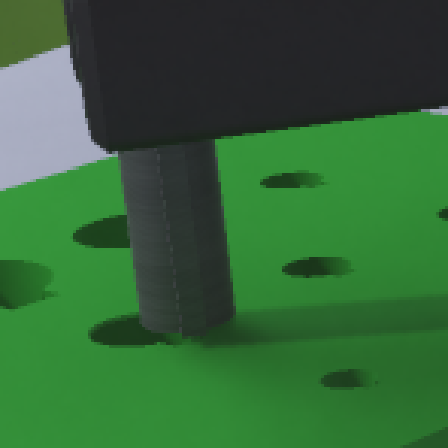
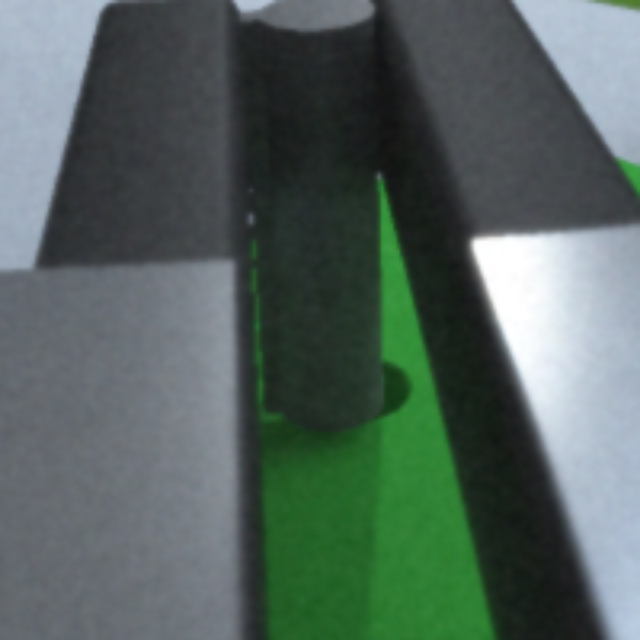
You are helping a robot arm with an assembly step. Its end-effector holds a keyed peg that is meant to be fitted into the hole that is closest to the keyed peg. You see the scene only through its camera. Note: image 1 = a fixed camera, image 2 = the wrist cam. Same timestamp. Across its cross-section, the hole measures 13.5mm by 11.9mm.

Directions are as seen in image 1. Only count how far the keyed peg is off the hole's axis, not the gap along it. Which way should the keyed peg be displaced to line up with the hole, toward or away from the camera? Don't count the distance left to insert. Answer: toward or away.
away

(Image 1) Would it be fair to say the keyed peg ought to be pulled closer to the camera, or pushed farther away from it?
pushed

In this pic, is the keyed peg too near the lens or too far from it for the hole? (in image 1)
Too near

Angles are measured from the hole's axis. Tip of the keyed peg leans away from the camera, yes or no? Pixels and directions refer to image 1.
Yes

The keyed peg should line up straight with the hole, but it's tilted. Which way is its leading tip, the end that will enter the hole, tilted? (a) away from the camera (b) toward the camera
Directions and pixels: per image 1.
a

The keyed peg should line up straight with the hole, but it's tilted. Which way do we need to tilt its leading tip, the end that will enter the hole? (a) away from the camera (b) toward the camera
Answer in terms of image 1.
b

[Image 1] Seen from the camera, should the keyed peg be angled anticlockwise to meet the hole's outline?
Yes

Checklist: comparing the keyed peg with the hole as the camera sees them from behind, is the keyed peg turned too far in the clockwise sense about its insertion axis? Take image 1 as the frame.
Yes

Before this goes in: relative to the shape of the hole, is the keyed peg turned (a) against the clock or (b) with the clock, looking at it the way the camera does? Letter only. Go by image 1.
b

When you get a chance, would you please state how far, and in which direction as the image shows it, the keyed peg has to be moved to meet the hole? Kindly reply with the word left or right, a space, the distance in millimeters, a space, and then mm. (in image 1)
left 4.9 mm

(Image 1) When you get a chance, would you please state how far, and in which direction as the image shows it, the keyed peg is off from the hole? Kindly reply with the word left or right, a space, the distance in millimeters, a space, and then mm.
right 4.9 mm

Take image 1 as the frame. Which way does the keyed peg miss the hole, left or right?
right
